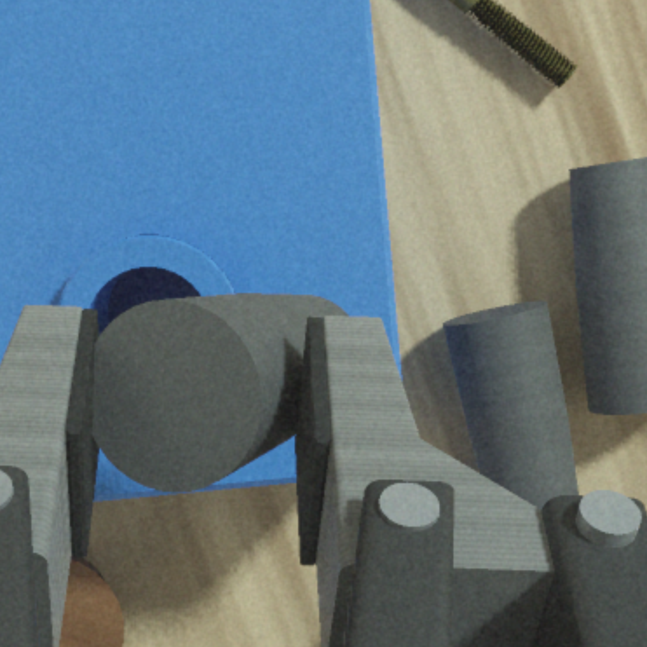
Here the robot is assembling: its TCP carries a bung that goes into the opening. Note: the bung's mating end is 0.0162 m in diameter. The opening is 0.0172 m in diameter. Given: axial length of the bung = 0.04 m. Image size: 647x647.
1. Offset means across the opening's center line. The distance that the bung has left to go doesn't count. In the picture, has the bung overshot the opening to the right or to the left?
It has overshot to the right.
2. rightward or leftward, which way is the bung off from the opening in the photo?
rightward
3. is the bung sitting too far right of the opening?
yes
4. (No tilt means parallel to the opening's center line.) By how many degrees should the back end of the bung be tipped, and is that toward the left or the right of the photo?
21.4°, toward the right.
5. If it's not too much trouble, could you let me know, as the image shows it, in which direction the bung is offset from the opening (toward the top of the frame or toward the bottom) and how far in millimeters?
Toward the bottom of the frame, 0.6 mm
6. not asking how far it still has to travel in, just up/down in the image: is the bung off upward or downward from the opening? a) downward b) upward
a
